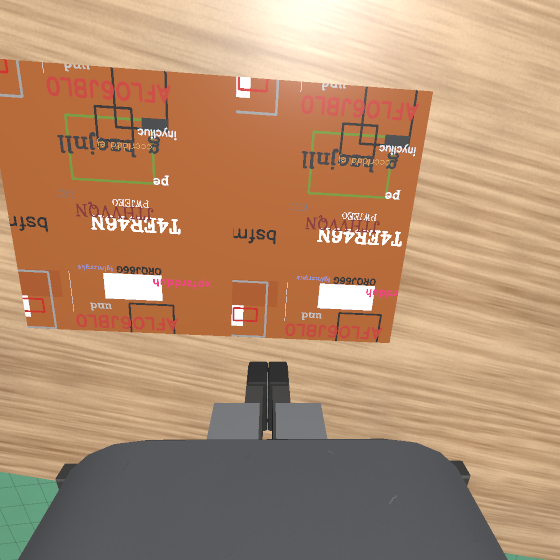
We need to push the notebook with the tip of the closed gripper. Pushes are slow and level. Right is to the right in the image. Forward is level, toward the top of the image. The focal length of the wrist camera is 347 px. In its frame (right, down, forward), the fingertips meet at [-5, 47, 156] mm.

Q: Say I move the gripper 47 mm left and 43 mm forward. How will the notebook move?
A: It slides, and turns clockwise by about 20° (seen from above).

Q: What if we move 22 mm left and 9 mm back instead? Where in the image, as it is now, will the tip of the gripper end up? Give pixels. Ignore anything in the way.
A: [220, 403]

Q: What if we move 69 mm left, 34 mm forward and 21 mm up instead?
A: [71, 339]

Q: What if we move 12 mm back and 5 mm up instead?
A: [268, 414]

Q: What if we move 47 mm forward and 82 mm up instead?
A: [262, 426]
